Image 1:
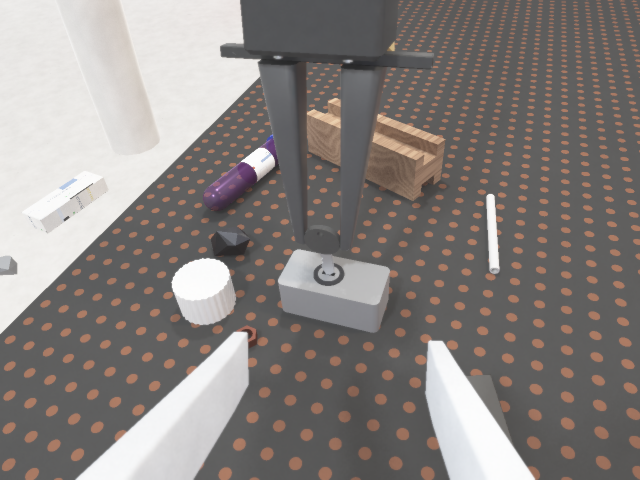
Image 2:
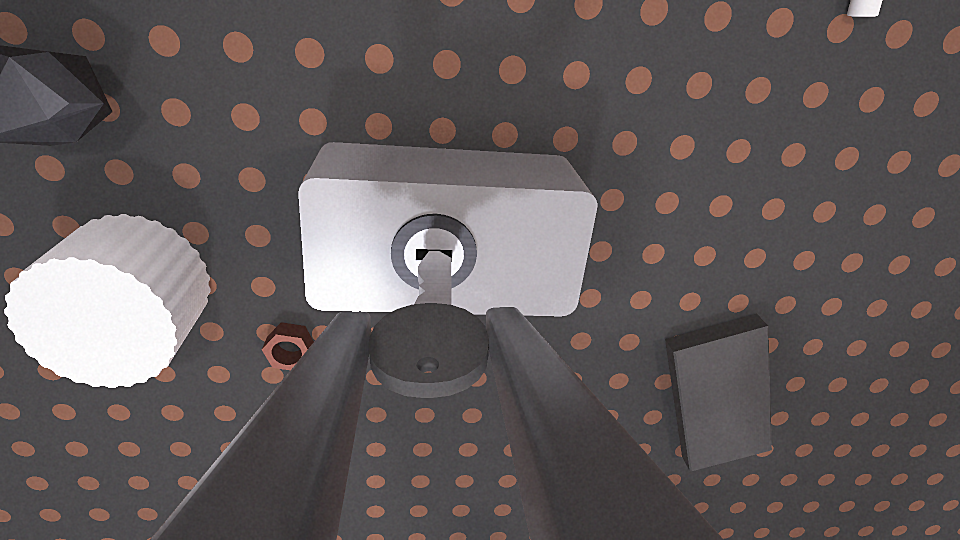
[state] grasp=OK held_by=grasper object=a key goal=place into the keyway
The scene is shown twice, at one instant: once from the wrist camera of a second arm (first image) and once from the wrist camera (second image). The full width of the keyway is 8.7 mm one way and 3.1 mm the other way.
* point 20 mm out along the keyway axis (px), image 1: [327, 251]
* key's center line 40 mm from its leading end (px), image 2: [427, 377]
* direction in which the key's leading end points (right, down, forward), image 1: [0.13, 0.68, 0.72]
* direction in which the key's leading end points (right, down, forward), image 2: [-0.03, -0.56, 0.83]
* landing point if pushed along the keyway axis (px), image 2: [434, 255]
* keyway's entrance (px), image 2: [434, 255]
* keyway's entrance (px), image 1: [328, 273]
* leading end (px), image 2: [434, 255]
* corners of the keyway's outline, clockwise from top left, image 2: [416, 248], [452, 250], [451, 261], [415, 260]
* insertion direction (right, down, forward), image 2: [-0.08, -0.48, 0.87]
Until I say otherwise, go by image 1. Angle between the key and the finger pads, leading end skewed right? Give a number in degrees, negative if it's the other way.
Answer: 3
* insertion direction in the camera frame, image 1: [0.06, 0.74, 0.67]
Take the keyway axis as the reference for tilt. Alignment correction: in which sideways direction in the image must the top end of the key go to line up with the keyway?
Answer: Right
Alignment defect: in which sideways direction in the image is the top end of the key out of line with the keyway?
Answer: Left
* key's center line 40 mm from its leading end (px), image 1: [320, 230]
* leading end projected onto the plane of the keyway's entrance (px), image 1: [328, 273]
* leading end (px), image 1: [328, 273]
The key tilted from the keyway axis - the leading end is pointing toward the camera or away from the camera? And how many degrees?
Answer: away, 4°
